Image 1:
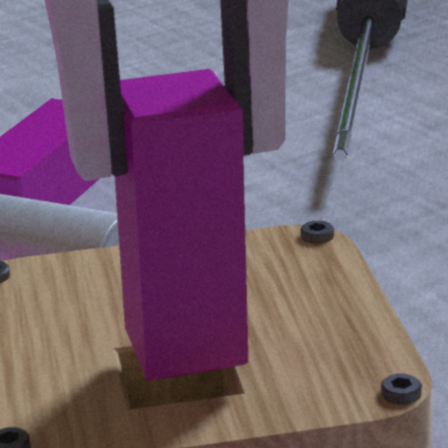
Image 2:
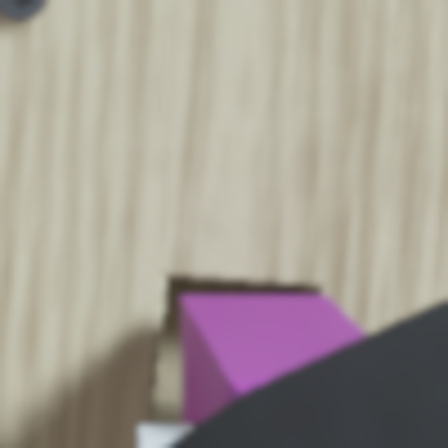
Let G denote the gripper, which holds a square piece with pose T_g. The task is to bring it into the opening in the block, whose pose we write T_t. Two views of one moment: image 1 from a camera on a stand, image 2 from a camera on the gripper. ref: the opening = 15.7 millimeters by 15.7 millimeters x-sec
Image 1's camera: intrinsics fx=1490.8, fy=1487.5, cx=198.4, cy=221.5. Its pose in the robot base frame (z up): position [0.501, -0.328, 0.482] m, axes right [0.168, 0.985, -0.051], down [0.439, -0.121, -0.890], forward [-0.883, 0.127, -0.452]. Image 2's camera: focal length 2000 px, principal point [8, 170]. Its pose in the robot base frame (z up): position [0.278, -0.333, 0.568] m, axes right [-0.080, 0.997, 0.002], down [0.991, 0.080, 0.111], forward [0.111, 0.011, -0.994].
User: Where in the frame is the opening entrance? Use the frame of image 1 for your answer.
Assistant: [177, 370]
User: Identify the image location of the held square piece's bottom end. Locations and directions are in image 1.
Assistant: [185, 349]
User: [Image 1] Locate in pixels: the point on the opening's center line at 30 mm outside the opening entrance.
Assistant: [164, 185]
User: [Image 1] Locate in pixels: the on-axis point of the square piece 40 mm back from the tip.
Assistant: [173, 92]
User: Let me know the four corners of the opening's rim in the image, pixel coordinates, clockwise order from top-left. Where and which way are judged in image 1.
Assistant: [117, 349], [220, 336], [240, 392], [130, 407]
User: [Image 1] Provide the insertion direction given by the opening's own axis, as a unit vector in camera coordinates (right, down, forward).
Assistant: [0.05, 0.89, 0.45]
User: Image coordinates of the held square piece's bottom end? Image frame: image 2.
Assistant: [252, 366]
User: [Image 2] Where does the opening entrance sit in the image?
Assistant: [234, 358]
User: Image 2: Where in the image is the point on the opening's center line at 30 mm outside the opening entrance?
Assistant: [273, 427]
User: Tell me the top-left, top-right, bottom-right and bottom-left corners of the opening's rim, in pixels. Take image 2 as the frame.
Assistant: [166, 277], [317, 289], [302, 438], [152, 426]
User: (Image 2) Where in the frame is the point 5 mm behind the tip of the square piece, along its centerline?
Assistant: [259, 377]
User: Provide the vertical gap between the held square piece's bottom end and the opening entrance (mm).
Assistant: 3.4 mm
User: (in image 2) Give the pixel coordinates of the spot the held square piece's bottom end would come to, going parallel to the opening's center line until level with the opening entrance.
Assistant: [248, 359]
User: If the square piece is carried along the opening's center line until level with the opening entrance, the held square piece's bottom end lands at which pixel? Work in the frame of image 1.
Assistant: [186, 369]
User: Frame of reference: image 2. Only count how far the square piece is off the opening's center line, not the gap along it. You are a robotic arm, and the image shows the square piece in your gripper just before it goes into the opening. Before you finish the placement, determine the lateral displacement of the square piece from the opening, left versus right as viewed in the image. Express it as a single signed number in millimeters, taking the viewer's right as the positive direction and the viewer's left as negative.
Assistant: +1.4 mm
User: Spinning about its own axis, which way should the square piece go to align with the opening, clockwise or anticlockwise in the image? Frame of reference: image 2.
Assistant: It should go clockwise.
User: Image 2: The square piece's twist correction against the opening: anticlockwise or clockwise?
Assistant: The twist correction is clockwise.
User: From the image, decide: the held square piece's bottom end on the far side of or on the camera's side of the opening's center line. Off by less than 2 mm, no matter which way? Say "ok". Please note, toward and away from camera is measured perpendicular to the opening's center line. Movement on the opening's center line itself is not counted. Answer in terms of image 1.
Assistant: ok
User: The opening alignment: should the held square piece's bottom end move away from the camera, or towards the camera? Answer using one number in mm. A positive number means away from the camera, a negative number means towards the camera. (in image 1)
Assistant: -0.2
